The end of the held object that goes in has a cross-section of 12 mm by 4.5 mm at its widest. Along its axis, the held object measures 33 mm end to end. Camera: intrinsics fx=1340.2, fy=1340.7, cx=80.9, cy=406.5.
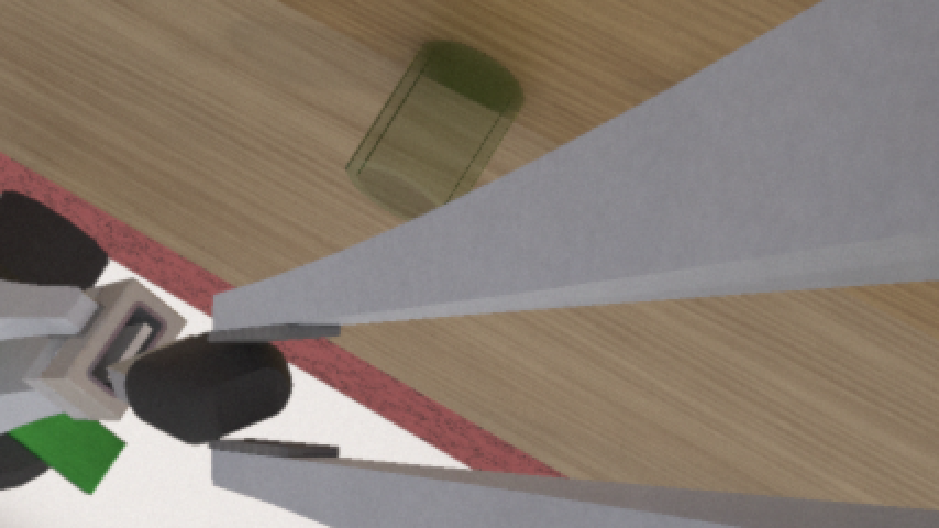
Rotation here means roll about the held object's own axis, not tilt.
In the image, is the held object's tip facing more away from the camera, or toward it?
away

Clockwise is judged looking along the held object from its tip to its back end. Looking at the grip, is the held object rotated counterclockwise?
no
